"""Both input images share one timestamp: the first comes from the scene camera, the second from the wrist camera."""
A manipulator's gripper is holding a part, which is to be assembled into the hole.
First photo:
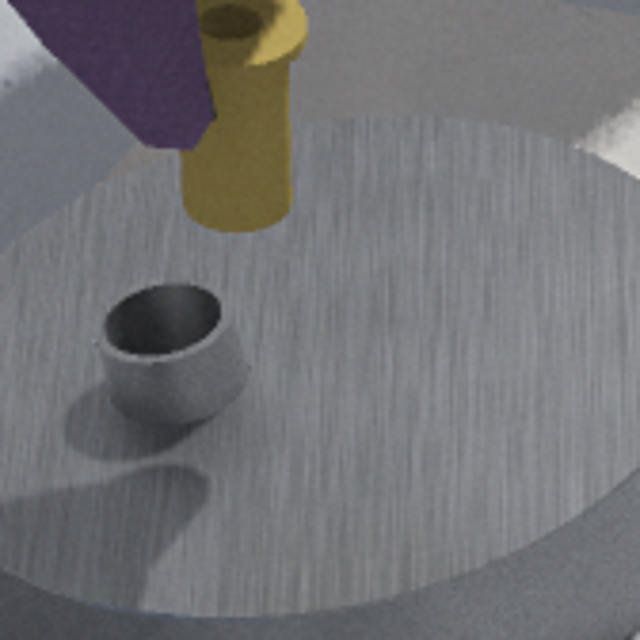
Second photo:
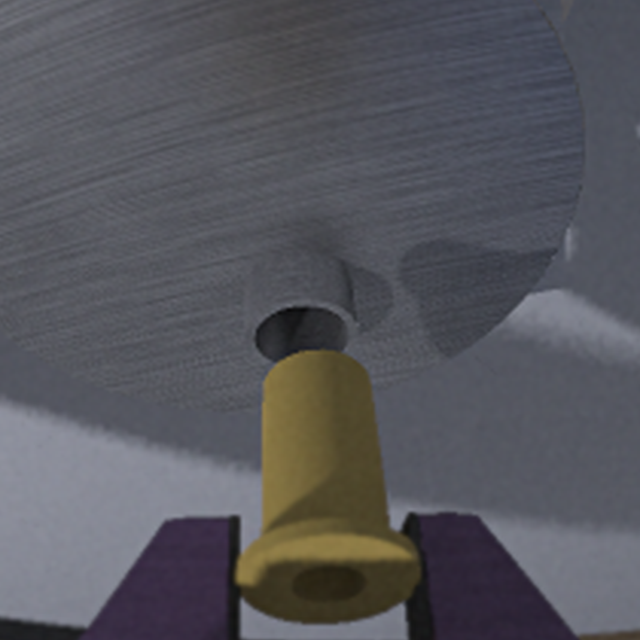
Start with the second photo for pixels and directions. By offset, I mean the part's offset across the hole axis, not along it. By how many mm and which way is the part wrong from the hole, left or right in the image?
1.7 mm right
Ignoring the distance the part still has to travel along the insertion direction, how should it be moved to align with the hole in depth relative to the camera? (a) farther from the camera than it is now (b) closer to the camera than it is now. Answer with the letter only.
a
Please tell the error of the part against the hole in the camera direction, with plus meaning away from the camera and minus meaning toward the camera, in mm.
-15.9 mm
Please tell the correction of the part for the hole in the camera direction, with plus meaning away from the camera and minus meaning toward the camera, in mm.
+15.9 mm
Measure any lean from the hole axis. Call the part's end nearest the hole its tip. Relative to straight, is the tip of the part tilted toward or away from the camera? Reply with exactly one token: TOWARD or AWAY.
AWAY
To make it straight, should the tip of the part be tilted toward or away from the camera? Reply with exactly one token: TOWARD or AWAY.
TOWARD
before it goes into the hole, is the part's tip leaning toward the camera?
no
